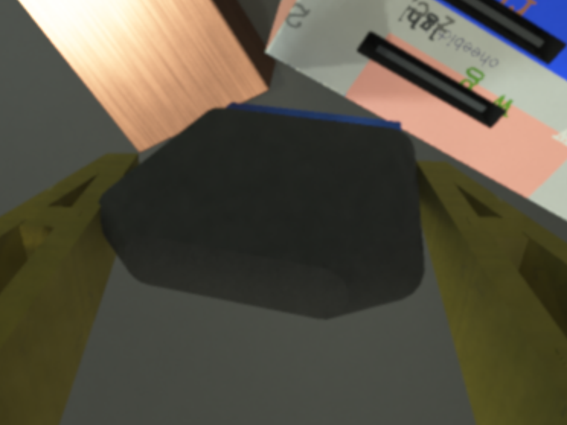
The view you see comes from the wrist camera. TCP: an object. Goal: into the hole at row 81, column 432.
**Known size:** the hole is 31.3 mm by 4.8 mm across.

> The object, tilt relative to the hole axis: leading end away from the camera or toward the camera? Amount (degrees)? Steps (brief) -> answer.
Leading end at (312, 122)
30 mm back along its center line: (271, 199)
If it were straight, that would be at (306, 243)
The difference has a component of 44.0 px toward the camera
At about 6.6 px/mm, that's 44.0 / 6.6 = 6.7 mm
Its back end leans asin(6.7 / 30) = 13° that way, so its leading end points away from the camera
Answer: 13° away

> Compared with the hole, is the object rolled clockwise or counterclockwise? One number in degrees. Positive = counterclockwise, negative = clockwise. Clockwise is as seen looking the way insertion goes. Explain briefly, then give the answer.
Across its leading end, its midline runs from (230, 112) to (400, 132)
Matched to the hole, that would run from (241, 75) to (384, 170)
So it's rolled about 28° counterclockwise
Answer: +28

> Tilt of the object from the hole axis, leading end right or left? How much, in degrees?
5° right

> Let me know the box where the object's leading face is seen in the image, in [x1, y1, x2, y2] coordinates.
[230, 101, 401, 144]

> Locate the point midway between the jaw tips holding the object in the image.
(277, 171)

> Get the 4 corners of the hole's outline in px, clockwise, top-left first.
(369, 29), (507, 110), (491, 129), (355, 51)

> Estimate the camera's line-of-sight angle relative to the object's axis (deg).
21

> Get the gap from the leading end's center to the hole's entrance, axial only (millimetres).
8.7

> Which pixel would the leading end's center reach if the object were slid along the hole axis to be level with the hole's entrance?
(313, 100)
